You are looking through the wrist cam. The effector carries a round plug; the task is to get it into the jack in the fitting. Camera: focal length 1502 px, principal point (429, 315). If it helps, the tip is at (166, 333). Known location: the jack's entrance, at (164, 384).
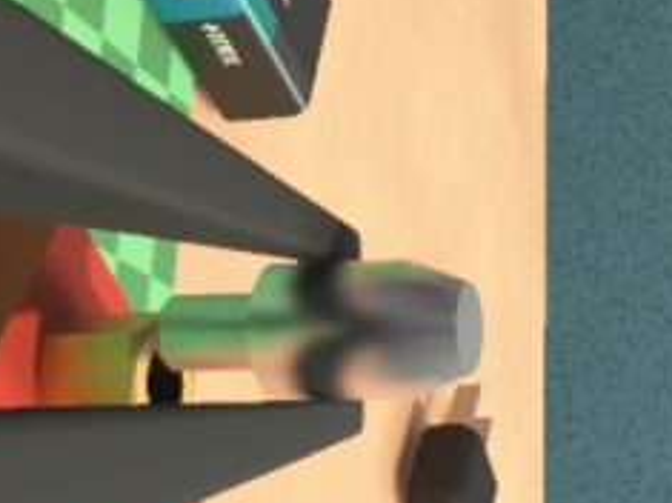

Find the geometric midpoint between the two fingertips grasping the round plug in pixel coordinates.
(349, 332)
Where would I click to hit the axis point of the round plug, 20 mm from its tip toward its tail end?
(325, 330)
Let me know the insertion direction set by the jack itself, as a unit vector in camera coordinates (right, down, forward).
[-0.95, 0.03, 0.31]
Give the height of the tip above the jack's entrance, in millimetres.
2.2
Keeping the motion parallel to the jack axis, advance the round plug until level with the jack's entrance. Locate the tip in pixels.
(150, 333)
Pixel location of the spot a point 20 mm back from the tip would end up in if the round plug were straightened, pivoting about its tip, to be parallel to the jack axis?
(325, 327)
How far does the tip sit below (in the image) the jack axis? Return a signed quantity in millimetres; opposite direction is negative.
-6.0
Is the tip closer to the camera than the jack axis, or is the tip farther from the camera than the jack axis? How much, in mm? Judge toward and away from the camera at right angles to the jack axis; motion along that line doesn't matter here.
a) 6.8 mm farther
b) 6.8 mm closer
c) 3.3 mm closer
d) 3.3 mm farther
c
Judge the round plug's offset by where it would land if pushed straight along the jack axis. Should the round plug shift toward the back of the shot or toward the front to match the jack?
Toward the back
